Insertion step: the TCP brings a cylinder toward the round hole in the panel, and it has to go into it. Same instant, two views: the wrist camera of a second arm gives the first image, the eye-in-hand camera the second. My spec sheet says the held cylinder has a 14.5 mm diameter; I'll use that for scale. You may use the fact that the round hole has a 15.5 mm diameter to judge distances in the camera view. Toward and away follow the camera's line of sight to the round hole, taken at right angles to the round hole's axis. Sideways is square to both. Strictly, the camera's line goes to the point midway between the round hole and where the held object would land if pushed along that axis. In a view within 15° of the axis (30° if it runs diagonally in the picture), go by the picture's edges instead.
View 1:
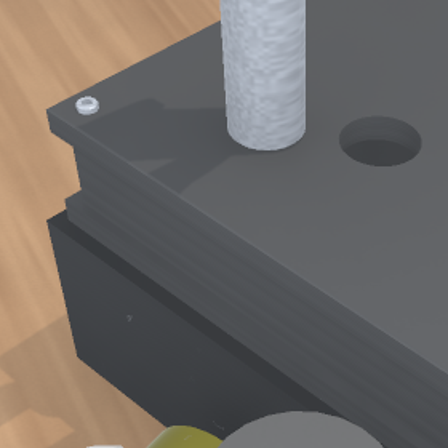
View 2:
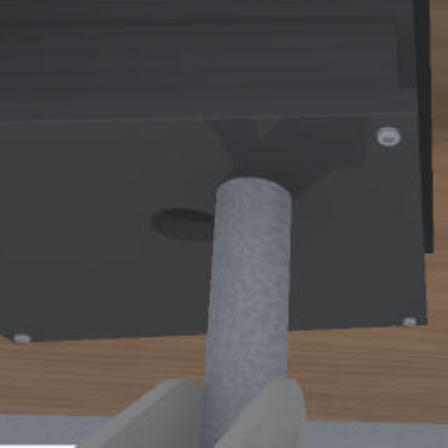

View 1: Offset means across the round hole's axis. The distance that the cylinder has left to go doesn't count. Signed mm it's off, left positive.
21.2 mm
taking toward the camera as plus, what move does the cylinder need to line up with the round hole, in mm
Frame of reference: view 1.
+2.3 mm
